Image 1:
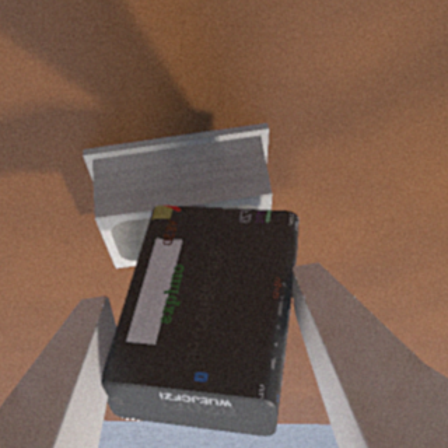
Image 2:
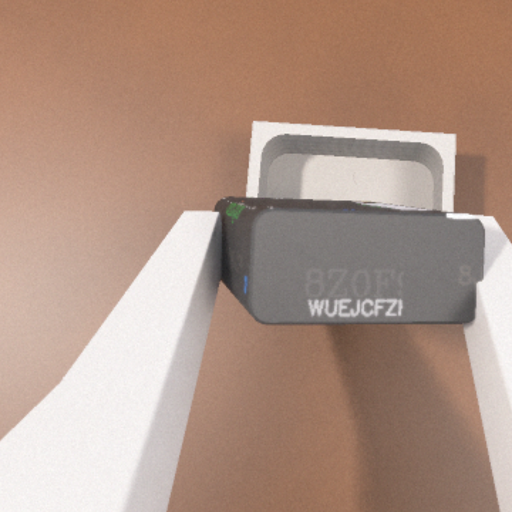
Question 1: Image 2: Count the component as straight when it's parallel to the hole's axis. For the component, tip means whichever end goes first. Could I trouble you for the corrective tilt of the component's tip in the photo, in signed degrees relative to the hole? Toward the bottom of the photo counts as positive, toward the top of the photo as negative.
+12.2°

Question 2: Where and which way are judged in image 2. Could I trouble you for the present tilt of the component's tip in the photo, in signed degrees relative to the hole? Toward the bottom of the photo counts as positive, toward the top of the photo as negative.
-12.2°

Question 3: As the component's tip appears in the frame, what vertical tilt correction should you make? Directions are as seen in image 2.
Tip tilted down

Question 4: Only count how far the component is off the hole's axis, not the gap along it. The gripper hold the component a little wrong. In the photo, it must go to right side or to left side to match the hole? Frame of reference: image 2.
Right side

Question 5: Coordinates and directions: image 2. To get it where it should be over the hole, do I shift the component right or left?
right

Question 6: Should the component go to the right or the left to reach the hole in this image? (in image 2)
The right

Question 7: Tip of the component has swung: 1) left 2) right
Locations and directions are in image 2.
1

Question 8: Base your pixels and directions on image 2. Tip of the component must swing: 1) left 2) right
2

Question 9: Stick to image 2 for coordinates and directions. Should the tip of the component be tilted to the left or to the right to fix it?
The tip should be tilted to the right.

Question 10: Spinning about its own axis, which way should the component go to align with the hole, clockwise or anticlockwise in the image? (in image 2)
It should go clockwise.

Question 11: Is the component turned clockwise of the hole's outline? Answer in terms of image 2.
No.

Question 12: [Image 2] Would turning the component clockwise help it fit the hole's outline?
Yes.

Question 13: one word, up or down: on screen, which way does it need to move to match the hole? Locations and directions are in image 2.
up

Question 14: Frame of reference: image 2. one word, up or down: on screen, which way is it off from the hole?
down
